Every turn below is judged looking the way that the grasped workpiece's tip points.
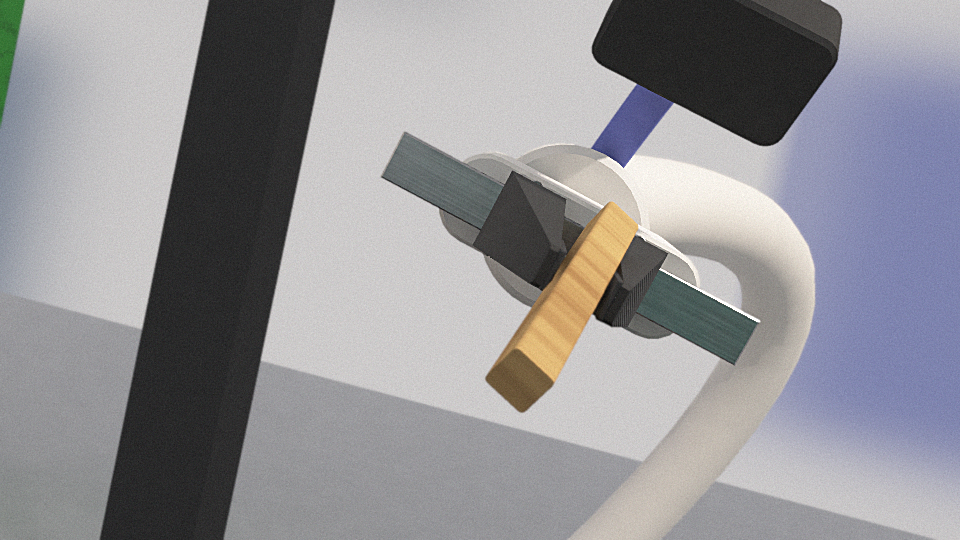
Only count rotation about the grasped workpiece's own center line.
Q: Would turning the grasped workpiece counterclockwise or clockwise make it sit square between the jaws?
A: clockwise

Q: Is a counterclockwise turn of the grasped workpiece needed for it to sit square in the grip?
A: no

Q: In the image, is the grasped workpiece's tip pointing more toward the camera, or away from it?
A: toward
